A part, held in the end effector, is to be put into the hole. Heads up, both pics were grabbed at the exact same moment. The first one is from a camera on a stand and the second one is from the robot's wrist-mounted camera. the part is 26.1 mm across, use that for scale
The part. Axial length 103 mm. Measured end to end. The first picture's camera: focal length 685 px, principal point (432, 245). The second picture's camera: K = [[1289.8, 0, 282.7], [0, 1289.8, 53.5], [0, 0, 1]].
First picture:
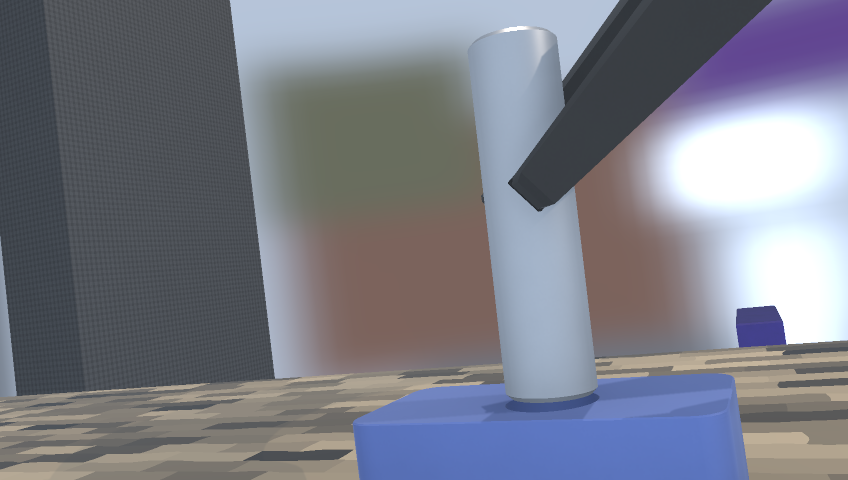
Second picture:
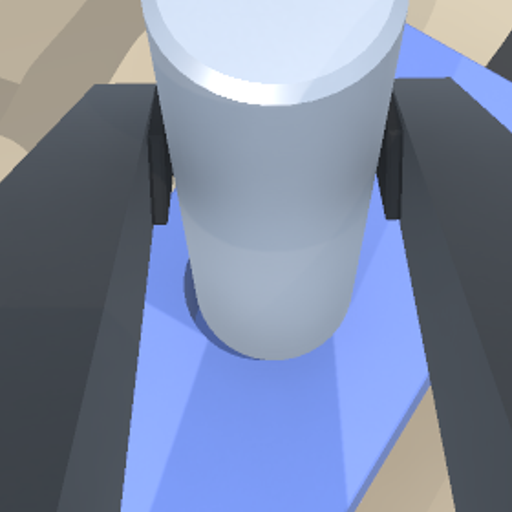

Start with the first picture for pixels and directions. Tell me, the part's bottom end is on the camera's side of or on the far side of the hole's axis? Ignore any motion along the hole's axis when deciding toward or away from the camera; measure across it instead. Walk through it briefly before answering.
The first picture: tip at (551, 394), hole at (551, 401)
The second picture: tip at (274, 284), hole at (262, 282)
Let g be the gap along the axis, d the offset away from the first picture's camera, and s the offset to the right in the first picture
s ≈ 0.3 mm
In the first picture it looks 1.9 mm out along the axis: 0.98 g + 0.2 d = 1.9
In the second picture it looks 2.0 mm across the axis (right is positive): 0.95 d - 0.3 s = 2.0
Solving: g = 1.5 mm, d = 2.2 mm
So: Far side
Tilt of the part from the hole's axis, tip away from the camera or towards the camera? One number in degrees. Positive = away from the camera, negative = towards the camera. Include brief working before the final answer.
If it were straight, the part would be seen about 79° from end-on
It's seen about 79° from end-on
Its top leans 79 - 79 = 0°
So: 0
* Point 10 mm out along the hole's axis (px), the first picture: (547, 365)
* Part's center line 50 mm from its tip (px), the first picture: (532, 220)
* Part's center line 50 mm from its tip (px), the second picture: (274, 175)
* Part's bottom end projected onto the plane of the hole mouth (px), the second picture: (274, 287)
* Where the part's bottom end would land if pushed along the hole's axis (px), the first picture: (552, 399)
